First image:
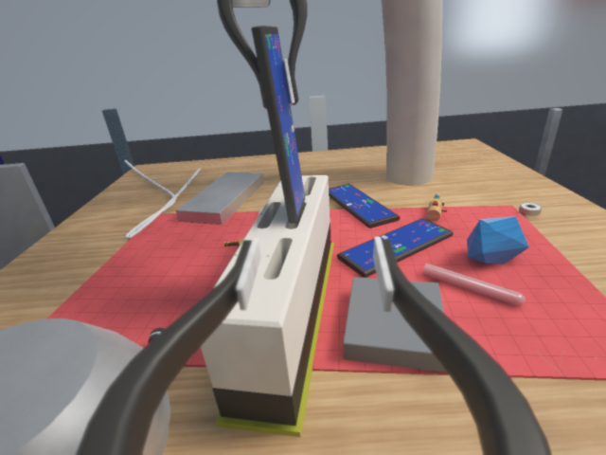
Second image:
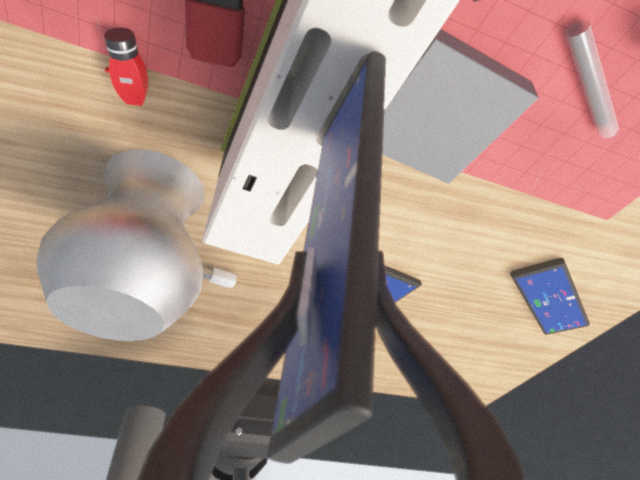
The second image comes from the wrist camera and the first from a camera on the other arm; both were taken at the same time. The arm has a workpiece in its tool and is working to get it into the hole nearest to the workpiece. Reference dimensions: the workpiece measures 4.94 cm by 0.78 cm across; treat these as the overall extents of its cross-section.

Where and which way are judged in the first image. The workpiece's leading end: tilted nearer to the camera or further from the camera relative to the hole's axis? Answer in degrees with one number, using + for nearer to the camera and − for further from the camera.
1
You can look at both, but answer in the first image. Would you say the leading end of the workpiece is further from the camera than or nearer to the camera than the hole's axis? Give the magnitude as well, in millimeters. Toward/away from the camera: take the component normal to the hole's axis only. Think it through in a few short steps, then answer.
The first image: leading end at (297, 210), hole at (296, 214)
The second image: leading end at (352, 101), hole at (347, 105)
Let g be the gap along the axis, d the offset away from the first image's camera, and s the offset to the right in the first image
s ≈ 1.2 mm
In the first image it looks 3.6 mm out along the axis: 0.9 g + 0.44 d = 3.6
In the second image it looks -1.7 mm out along the axis: 0.58 g - 0.79 d + 0.2 s = -1.7
Solving: g = 2.1 mm, d = 4.0 mm
Answer: 4.0 mm further
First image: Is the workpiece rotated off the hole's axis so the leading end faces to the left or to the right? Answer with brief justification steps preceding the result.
Leading end at (297, 210)
50 mm back along its center line: (287, 154)
If it were straight, that would be at (292, 153)
The difference has a component of 4.8 px to the left
At about 1.25 px/mm, that's 4.8 / 1.25 = 3.8 mm
Its rear end leans asin(3.8 / 50) = 4° that way, so its leading end points to the right
Answer: right
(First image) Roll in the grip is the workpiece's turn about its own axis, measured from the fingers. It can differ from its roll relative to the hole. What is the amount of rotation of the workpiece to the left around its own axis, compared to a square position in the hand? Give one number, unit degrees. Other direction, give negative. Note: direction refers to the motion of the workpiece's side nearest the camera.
27
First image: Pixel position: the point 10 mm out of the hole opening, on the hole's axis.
(295, 203)
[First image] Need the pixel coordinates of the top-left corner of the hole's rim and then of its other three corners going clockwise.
(296, 201), (307, 201), (297, 229), (284, 229)
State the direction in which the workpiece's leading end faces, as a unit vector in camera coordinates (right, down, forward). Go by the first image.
[0.15, 0.87, 0.46]
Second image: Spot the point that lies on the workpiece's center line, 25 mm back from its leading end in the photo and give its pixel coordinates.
(348, 137)
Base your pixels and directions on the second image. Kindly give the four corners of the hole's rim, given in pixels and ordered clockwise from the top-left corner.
(365, 49), (388, 60), (332, 150), (312, 142)
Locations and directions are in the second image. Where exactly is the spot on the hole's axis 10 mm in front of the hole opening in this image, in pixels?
(347, 119)
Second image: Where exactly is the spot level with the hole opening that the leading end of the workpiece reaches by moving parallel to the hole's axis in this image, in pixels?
(352, 98)
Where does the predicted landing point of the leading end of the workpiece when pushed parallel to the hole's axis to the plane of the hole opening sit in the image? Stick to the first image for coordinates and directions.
(297, 212)
